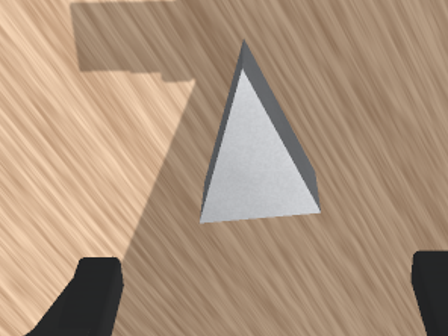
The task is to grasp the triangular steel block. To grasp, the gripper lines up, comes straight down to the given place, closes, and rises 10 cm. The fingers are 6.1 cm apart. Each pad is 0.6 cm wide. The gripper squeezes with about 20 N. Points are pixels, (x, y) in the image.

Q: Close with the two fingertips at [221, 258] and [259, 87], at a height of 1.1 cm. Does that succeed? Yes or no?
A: No
